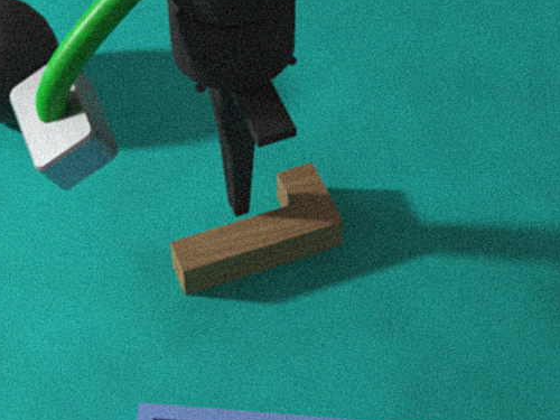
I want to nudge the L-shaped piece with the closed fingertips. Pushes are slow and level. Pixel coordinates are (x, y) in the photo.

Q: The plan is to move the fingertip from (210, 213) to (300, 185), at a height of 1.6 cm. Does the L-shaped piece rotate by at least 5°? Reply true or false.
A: true
